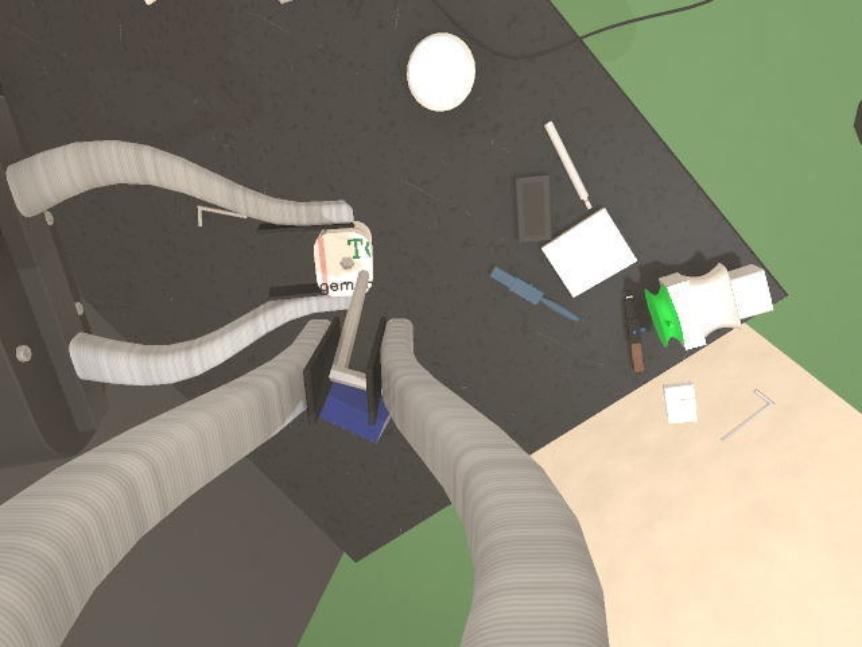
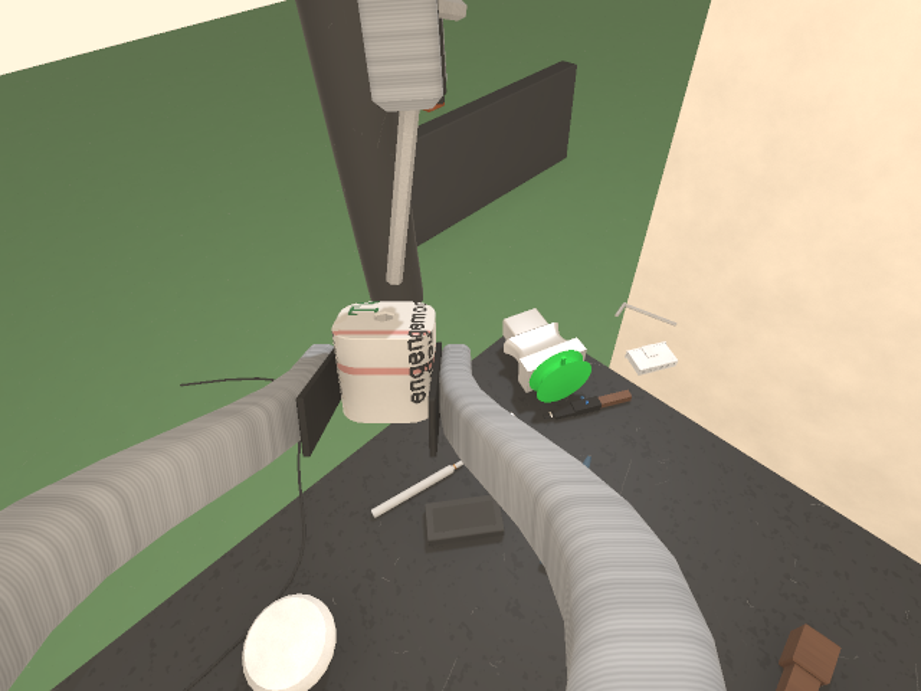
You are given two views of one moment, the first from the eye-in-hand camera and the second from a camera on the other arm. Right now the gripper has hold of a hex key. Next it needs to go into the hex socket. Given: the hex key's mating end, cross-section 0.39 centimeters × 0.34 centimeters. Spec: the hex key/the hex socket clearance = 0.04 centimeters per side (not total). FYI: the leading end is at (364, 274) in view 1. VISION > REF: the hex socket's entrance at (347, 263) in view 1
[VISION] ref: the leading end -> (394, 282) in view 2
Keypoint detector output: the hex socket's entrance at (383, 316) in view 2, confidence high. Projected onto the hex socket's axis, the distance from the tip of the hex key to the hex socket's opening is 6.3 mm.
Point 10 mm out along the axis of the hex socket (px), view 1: (345, 271)
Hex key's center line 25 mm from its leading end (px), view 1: (354, 310)
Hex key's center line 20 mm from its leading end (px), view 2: (401, 200)
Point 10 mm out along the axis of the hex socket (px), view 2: (380, 276)
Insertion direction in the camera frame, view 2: [0.00, 0.87, 0.49]
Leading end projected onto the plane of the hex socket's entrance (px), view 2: (395, 305)
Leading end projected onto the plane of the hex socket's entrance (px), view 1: (364, 269)
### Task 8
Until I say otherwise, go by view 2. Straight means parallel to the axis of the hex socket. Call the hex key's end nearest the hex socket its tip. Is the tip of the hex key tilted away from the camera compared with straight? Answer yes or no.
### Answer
yes
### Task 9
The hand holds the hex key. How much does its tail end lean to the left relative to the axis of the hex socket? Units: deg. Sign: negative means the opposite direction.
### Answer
-8
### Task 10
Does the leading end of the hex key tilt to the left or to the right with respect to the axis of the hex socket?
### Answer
Left
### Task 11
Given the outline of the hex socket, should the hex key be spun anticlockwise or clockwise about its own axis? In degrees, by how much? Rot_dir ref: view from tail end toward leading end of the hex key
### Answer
Unclear from this view: somewhere between 2° clockwise and 27° anticlockwise. A closer look or another angle would help.
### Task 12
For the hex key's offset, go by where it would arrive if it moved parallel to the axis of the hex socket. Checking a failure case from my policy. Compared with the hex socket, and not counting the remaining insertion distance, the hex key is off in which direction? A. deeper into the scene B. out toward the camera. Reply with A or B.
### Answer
A
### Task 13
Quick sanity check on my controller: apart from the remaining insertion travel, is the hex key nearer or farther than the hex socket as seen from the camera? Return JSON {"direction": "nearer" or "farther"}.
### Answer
{"direction": "farther"}
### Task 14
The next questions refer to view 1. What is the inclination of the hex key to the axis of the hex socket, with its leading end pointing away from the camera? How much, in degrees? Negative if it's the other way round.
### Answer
-10
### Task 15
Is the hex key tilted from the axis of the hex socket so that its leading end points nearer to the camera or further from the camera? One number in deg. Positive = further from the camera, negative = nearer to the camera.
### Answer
-10
